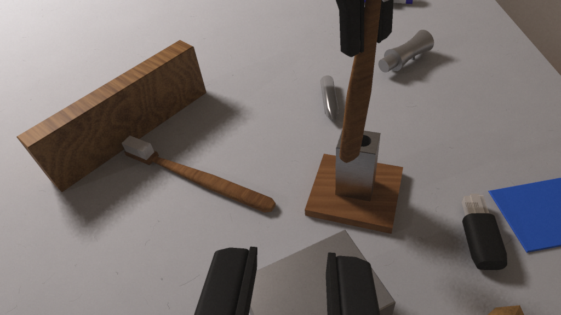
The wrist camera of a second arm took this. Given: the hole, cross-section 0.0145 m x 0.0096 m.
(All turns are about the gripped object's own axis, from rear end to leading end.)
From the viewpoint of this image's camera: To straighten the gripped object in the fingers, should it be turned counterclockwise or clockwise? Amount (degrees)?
12° counterclockwise
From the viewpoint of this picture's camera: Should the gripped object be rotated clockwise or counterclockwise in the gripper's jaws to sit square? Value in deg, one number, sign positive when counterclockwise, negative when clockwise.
12
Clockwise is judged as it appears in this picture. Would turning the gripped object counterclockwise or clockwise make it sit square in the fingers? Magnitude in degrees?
12° counterclockwise
